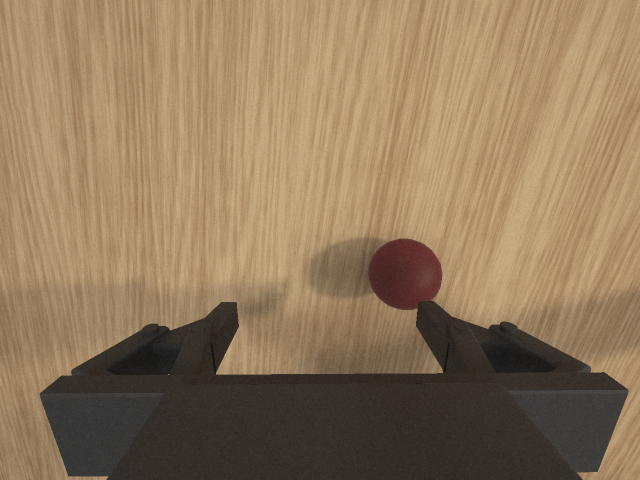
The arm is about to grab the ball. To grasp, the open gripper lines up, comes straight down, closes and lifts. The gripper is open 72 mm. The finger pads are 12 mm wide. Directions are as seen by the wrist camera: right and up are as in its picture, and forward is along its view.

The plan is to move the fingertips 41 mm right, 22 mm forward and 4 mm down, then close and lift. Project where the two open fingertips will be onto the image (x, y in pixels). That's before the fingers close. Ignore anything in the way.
(336, 309) and (485, 308)

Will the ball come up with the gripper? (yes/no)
no
